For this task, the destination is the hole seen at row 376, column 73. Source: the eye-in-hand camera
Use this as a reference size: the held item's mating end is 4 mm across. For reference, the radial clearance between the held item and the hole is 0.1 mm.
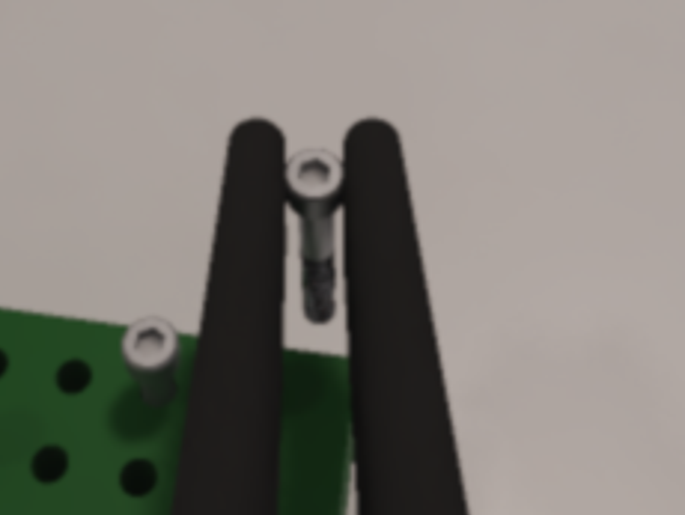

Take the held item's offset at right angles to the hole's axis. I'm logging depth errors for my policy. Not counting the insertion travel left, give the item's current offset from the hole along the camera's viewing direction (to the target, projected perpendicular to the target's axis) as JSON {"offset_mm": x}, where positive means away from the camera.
{"offset_mm": 1.2}
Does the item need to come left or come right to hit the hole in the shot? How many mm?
Left, 29.1 mm
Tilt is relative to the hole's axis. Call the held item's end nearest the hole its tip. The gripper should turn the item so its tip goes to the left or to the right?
So the tip goes to the left.
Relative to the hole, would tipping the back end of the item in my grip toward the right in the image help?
Yes
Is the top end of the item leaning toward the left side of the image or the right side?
Left side
